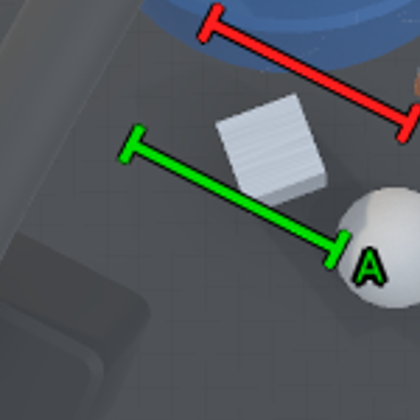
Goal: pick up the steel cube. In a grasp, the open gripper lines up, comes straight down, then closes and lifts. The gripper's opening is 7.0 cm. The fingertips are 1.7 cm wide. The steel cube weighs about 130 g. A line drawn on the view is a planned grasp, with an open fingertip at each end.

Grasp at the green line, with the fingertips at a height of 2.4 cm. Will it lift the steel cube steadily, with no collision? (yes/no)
no
